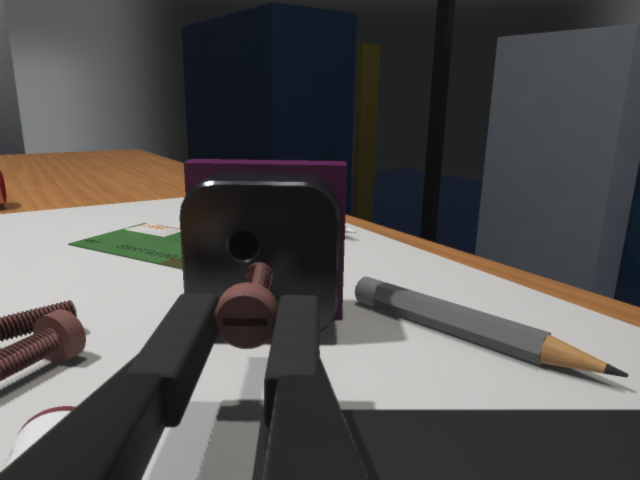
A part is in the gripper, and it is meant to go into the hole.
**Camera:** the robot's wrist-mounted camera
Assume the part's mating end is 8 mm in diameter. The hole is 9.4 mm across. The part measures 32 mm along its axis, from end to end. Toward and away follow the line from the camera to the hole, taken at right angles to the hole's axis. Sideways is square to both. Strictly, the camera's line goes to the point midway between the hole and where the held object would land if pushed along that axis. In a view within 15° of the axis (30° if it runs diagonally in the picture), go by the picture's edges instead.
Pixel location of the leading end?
(259, 274)

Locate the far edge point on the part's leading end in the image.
(254, 285)

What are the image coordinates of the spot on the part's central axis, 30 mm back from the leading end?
(246, 319)

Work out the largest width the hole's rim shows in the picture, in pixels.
31 px

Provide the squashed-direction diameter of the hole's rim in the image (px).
29 px

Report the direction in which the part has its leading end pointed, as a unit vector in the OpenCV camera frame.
[-0.01, -0.29, 0.96]

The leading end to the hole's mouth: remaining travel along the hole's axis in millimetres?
8.5 mm

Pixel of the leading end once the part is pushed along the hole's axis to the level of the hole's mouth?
(262, 265)

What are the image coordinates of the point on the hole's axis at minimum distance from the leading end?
(239, 254)

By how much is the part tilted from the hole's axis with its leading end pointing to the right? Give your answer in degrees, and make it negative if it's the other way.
0

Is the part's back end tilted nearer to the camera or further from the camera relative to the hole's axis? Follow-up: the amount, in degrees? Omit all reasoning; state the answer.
Further, 1°

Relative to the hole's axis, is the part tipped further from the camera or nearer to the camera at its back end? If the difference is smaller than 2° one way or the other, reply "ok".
ok

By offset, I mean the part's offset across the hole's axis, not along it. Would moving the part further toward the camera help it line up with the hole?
Yes

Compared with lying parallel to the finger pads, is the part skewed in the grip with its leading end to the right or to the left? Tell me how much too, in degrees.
0°
